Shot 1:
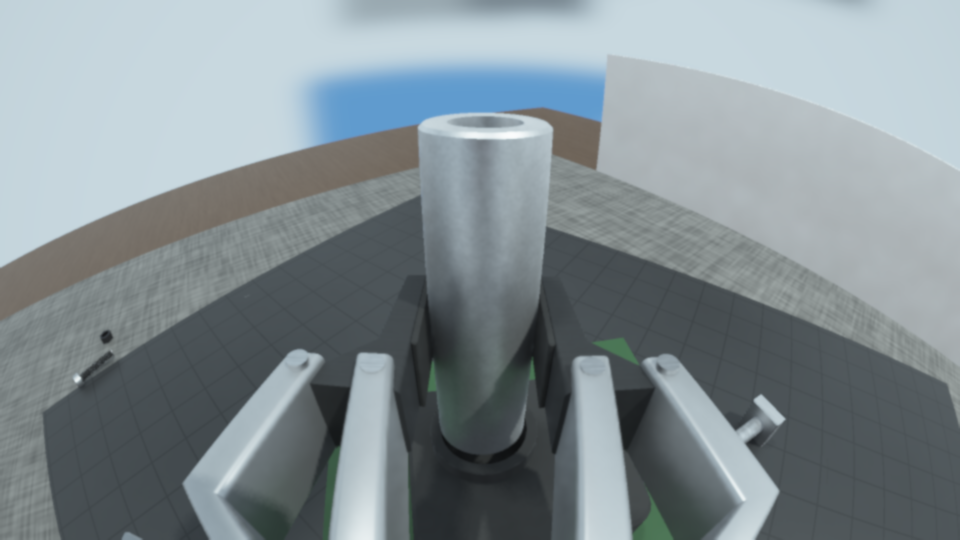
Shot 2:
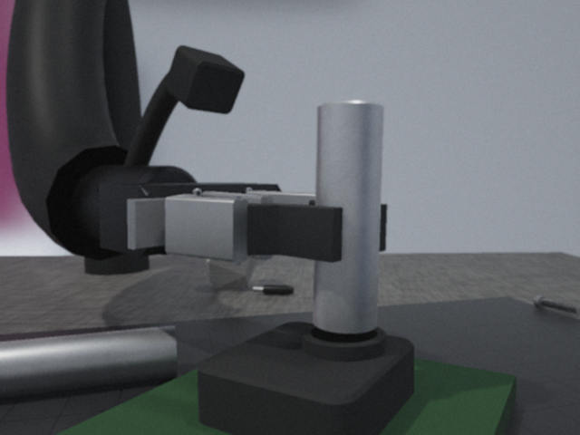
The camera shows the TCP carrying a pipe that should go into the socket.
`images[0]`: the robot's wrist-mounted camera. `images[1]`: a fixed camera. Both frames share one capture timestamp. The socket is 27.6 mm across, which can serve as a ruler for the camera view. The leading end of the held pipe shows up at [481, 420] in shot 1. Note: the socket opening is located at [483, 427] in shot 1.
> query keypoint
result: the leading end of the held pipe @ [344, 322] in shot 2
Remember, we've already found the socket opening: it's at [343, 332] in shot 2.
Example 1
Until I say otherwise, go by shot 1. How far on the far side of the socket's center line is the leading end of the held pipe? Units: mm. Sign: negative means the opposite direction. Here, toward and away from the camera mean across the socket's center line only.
0.1

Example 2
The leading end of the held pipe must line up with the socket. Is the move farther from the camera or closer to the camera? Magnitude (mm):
Closer, 0.1 mm

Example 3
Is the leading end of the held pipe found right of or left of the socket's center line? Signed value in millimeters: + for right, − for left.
-0.7

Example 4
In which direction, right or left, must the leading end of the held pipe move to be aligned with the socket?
Right

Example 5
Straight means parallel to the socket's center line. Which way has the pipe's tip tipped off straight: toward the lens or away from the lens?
Toward the lens, by 3°.

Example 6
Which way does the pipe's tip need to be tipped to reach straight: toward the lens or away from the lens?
Away from the lens, by 3°.
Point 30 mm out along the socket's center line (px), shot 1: [484, 364]
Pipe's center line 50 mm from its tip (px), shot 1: [483, 286]
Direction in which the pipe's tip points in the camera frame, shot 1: [-0.01, 0.86, 0.51]
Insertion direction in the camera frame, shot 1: [0.00, 0.84, 0.55]
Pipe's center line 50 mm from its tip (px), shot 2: [347, 201]
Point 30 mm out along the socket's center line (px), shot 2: [342, 260]
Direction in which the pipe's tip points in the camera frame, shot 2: [-0.01, 1.00, 0.09]
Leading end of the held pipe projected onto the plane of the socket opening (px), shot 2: [344, 332]
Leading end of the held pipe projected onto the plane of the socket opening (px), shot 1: [481, 427]
